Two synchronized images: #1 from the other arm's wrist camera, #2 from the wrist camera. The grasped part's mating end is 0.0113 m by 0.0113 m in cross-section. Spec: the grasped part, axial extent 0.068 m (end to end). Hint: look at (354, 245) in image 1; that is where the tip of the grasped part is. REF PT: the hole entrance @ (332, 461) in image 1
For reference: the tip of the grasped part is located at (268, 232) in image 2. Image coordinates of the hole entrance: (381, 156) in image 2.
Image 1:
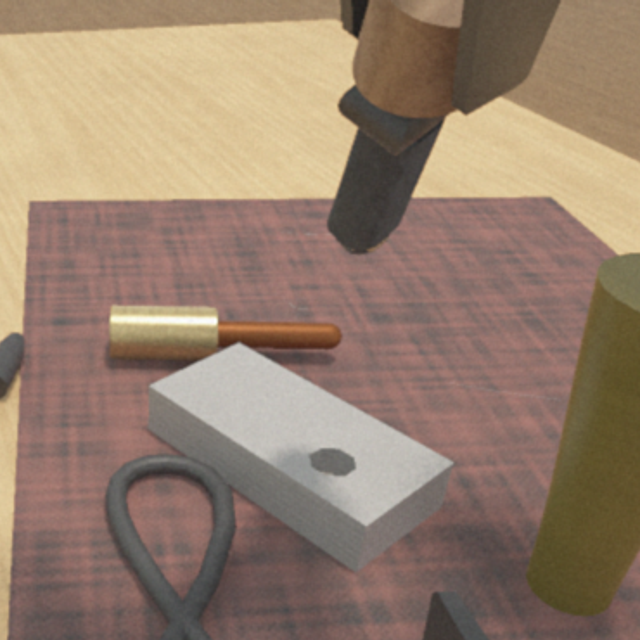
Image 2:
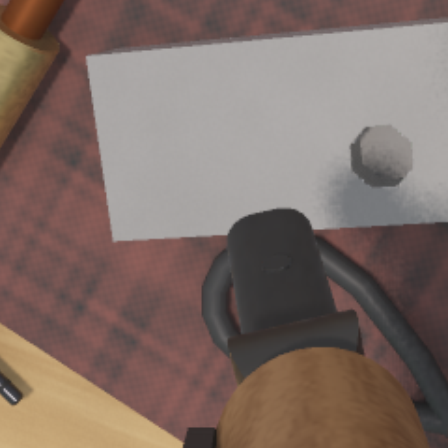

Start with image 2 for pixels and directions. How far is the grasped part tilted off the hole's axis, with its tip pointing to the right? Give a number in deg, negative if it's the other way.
-22

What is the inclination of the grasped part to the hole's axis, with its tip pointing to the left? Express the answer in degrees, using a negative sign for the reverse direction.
22

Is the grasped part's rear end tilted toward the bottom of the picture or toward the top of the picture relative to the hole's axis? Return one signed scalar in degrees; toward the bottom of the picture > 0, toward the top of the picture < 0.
15

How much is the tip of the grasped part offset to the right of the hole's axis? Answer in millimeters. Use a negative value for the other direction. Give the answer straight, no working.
-4.3

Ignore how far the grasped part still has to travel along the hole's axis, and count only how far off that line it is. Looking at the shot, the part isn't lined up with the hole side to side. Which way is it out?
Left

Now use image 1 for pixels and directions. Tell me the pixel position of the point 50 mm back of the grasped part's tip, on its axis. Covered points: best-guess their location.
(423, 66)

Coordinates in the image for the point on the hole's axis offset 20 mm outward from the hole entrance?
(344, 397)

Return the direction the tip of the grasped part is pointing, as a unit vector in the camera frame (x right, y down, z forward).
[-0.05, 0.46, 0.88]

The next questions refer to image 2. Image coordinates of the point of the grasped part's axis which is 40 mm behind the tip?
(306, 398)

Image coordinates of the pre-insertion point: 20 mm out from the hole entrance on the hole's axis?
(357, 177)

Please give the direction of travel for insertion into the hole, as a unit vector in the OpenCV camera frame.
[0.20, -0.19, 0.96]

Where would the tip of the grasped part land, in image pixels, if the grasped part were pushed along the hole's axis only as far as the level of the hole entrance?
(358, 158)

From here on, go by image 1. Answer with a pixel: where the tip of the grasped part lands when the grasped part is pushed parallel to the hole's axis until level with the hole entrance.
(319, 453)
